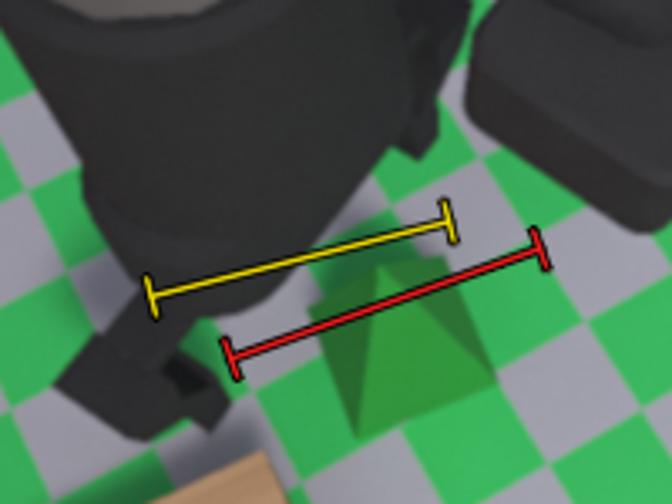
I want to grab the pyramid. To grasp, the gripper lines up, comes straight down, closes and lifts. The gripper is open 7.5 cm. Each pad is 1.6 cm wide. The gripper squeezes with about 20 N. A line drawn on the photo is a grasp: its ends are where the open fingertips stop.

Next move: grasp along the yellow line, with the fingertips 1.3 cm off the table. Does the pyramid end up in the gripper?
No.
